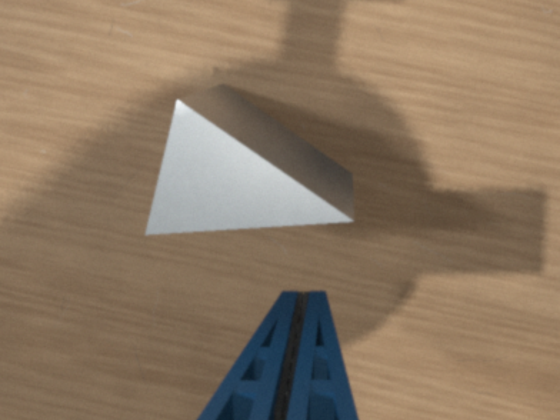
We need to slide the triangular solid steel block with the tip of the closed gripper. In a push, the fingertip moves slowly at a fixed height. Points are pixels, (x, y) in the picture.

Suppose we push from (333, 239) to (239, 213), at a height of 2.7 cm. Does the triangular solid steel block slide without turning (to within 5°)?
Yes.
